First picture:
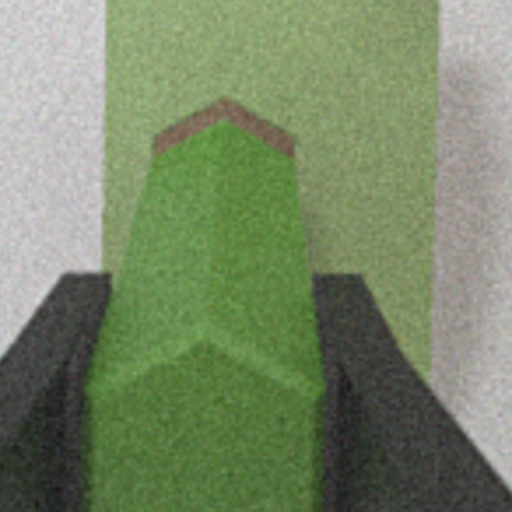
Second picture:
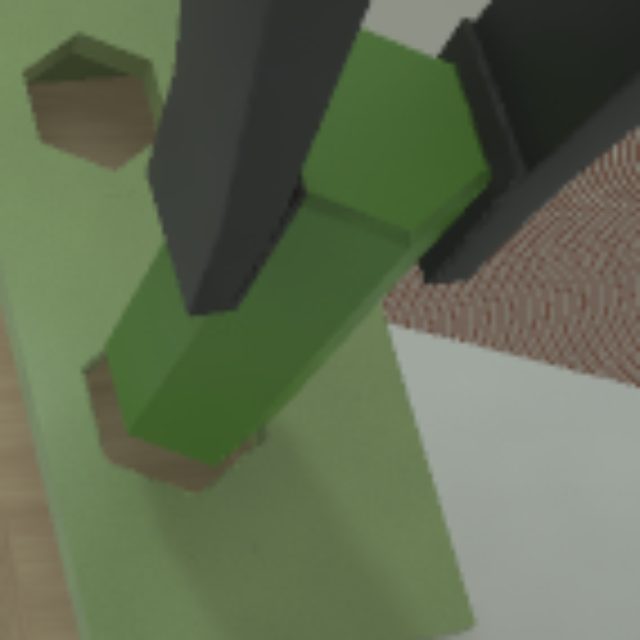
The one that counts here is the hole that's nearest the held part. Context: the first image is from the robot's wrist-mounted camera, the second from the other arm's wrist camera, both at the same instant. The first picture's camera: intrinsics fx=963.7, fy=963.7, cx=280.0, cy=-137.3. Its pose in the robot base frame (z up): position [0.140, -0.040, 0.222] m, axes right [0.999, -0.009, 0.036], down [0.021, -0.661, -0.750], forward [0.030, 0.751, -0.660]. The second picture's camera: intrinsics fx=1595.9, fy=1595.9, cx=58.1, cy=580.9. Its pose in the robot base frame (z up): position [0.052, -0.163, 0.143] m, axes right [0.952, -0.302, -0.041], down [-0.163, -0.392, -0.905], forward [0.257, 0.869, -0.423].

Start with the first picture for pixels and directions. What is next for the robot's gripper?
It's lined up and straight, so guide it straight in.
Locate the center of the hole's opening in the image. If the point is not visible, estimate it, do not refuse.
(224, 179)
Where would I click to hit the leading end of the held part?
(222, 196)
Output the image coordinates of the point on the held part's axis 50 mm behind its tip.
(210, 355)
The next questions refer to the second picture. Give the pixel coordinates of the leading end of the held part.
(190, 382)
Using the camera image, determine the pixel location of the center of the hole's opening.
(175, 402)
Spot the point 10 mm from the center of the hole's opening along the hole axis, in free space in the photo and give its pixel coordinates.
(194, 377)
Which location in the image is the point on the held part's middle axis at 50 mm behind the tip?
(312, 216)
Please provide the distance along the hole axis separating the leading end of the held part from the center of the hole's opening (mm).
8.1 mm
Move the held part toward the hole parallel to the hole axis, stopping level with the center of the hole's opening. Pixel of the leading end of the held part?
(175, 402)
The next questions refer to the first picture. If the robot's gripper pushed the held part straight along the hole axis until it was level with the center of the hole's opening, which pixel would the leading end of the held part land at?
(224, 179)
